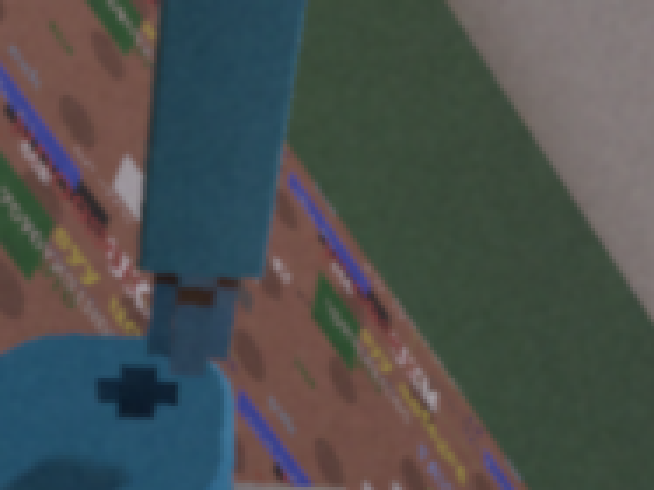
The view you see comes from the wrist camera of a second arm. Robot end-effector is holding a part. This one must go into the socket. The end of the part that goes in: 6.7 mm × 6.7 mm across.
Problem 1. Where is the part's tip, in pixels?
(187, 344)

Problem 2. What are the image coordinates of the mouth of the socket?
(137, 391)

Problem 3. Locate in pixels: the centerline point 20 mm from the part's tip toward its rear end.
(207, 181)

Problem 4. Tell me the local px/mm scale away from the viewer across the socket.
7.7

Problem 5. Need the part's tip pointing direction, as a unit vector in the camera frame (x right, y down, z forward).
[-0.11, 0.70, 0.70]

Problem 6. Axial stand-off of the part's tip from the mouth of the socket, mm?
5.8 mm

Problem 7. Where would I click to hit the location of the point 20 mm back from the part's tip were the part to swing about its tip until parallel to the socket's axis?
(200, 137)

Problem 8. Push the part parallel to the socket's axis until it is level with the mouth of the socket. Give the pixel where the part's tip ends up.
(184, 399)

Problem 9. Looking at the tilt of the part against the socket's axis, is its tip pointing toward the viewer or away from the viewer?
away

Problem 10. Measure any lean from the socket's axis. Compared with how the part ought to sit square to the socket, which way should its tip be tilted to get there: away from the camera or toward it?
Toward it

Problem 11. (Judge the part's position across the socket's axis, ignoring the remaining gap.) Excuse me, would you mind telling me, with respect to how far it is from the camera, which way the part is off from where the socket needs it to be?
Too near the camera

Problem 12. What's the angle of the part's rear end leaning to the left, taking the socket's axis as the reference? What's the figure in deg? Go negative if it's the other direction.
-2

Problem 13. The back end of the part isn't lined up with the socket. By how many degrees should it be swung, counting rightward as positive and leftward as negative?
-2°
